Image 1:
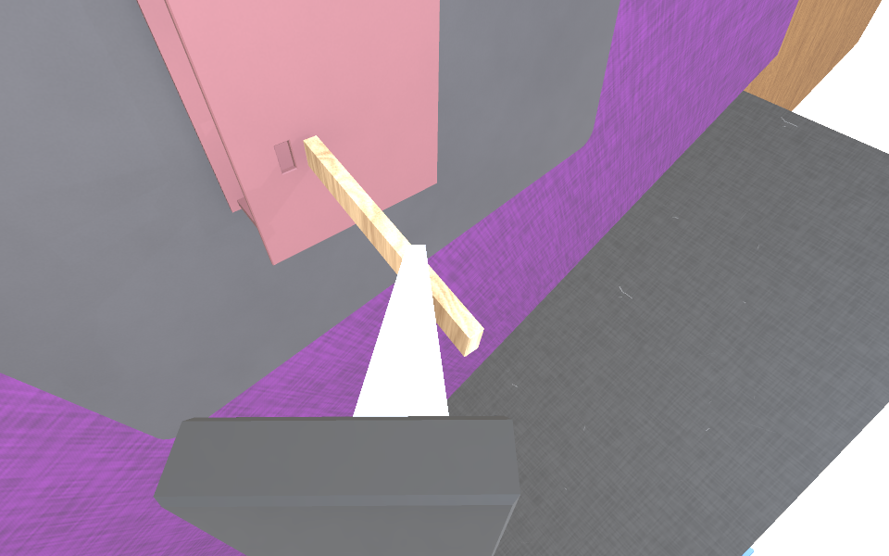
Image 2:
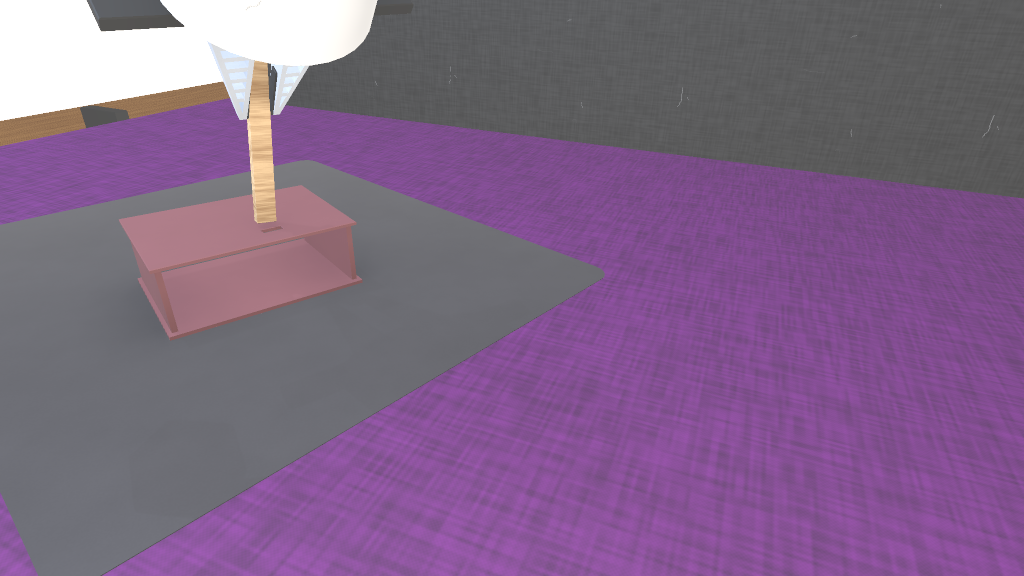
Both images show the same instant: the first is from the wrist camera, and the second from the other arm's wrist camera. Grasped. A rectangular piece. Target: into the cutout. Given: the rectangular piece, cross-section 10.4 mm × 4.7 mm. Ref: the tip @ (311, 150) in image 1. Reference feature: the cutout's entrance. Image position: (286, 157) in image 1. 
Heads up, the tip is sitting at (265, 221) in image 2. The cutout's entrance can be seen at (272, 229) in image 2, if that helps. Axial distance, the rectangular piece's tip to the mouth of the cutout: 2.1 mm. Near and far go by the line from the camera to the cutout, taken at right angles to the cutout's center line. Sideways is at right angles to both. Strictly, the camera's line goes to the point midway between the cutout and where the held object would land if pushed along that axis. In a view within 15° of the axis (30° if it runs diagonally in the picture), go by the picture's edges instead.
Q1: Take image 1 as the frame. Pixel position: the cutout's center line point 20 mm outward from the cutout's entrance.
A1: (317, 189)

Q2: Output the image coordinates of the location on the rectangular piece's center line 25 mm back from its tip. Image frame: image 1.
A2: (351, 196)

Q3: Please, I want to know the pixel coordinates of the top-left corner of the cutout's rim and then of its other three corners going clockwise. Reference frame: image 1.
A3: (274, 146), (289, 140), (296, 168), (283, 173)

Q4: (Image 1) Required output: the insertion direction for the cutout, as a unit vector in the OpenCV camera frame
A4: [-0.63, -0.61, 0.48]

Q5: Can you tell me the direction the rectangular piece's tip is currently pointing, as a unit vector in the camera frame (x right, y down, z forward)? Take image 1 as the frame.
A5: [-0.60, -0.69, 0.41]

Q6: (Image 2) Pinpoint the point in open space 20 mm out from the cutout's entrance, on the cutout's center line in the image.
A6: (265, 194)

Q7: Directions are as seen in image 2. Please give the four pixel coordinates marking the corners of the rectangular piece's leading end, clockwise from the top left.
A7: (254, 220), (273, 218), (276, 221), (257, 223)

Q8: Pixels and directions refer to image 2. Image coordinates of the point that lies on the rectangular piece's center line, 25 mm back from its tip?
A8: (262, 177)

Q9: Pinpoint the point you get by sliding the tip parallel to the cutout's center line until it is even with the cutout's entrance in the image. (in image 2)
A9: (266, 224)

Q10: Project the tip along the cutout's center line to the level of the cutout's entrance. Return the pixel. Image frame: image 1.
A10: (308, 147)

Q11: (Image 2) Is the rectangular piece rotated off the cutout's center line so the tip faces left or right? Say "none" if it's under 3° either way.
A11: Left

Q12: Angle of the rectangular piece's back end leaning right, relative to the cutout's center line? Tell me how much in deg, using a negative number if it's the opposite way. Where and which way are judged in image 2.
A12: 6

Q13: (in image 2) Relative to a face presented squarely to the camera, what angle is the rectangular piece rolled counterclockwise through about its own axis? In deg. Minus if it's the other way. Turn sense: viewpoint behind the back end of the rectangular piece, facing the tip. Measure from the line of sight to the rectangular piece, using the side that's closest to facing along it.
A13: 18

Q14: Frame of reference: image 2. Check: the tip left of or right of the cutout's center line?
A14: Left

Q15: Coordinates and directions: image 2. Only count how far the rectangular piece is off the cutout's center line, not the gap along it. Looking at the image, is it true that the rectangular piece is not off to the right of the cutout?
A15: Yes

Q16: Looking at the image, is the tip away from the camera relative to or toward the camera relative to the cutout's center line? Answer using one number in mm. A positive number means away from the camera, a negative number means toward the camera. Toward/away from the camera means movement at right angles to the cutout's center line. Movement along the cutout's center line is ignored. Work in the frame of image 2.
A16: 7.9

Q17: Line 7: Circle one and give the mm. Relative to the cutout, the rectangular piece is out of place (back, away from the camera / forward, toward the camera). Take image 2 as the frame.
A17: Back, away from the camera, 7.9 mm

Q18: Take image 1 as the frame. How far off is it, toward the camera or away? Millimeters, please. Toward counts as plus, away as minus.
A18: -3.3 mm

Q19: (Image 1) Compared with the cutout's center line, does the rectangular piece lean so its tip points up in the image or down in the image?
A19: Up

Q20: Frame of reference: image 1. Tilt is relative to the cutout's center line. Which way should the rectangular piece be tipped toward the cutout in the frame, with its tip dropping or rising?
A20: dropping

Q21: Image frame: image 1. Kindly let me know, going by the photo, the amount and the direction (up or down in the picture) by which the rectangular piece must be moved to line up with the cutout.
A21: Down, 7.6 mm

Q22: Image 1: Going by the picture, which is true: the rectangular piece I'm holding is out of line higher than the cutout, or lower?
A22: higher
